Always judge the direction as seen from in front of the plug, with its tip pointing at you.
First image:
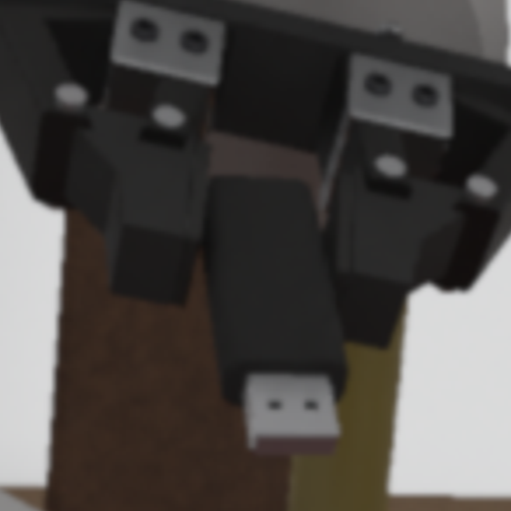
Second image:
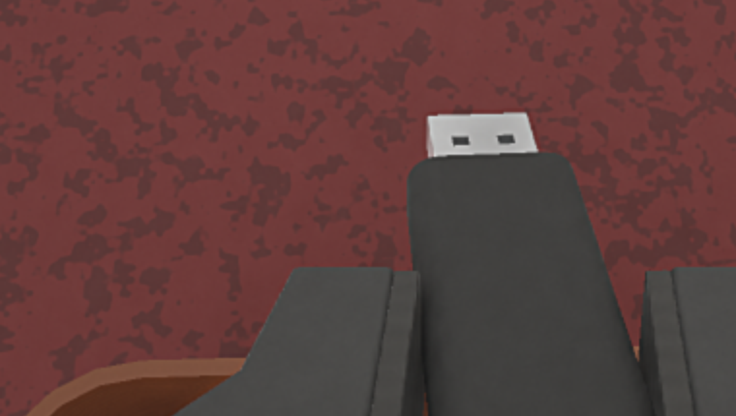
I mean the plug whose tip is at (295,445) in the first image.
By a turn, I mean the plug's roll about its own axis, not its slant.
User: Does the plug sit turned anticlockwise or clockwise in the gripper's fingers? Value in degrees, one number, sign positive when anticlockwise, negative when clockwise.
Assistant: 4

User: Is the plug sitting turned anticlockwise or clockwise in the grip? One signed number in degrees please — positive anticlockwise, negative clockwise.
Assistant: 4
